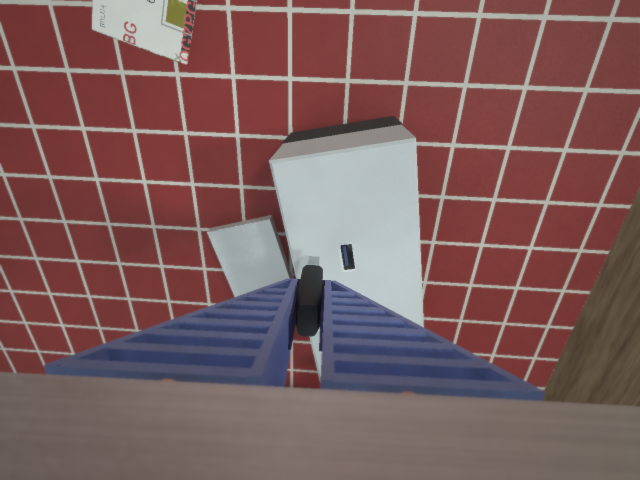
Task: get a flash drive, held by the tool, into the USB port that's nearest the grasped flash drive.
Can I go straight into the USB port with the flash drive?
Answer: No. Tilt the flash drive's back end 9.3° away from the camera, pivoting on its tip. Twist it 11.2° counterclockwise, as seen from its back end. Move the flash drive 14 mm right and 2 mm toward the camera. Then push it straight in.
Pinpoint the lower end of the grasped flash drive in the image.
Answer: (313, 269)
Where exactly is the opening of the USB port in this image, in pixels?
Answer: (347, 257)
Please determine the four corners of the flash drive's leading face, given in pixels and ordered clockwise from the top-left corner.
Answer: (308, 255), (319, 256), (318, 283), (308, 282)
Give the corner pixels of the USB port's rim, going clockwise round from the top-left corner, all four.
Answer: (340, 245), (351, 243), (355, 268), (344, 270)
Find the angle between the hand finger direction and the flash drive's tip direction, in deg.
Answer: 0.0
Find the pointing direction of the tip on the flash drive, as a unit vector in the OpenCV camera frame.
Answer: [0.03, -0.29, 0.96]
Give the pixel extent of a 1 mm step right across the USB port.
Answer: 2.3
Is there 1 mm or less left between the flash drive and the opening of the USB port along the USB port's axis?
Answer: no
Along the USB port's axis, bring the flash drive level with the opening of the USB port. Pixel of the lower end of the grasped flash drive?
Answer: (315, 258)
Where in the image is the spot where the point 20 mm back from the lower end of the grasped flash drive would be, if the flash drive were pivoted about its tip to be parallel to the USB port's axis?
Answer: (309, 299)
